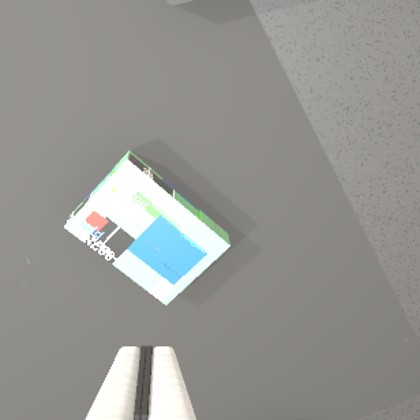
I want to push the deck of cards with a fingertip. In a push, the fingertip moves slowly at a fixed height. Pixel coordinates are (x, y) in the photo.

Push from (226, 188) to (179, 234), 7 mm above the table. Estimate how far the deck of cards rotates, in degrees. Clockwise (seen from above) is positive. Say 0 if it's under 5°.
22
